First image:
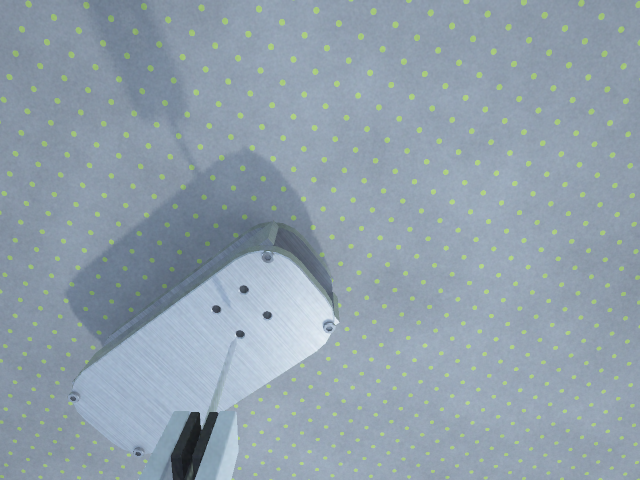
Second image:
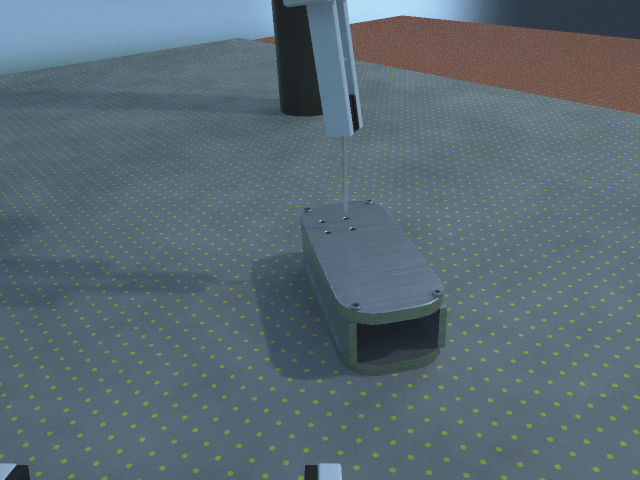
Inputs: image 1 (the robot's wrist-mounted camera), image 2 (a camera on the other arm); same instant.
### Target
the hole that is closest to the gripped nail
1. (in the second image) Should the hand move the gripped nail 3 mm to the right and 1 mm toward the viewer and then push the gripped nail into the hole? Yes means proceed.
Yes. It's already straight, so go ahead.
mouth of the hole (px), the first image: [239, 334]
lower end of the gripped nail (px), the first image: [235, 338]
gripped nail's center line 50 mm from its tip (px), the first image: [194, 465]
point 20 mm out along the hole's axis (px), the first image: [228, 371]
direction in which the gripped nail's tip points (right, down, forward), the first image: [0.00, -0.35, 0.94]
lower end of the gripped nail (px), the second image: [346, 213]
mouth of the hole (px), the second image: [352, 228]
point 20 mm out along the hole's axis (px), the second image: [351, 189]
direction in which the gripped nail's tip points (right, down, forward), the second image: [0.05, 0.88, 0.46]
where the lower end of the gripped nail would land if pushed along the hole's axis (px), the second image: [346, 227]
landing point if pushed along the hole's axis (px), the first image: [239, 326]
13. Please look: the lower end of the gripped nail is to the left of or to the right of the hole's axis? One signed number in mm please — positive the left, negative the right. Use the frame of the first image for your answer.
1
